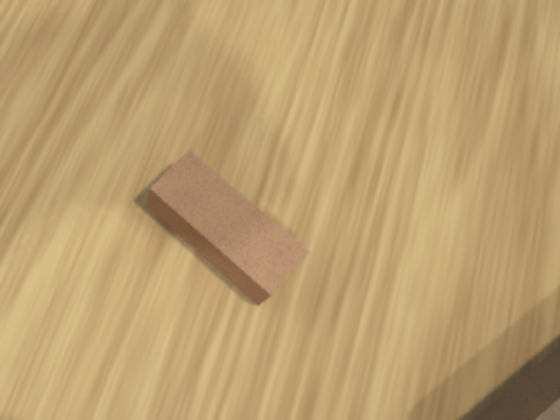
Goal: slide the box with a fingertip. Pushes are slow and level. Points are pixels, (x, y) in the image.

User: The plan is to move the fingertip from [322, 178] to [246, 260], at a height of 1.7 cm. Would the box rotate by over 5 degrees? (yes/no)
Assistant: yes
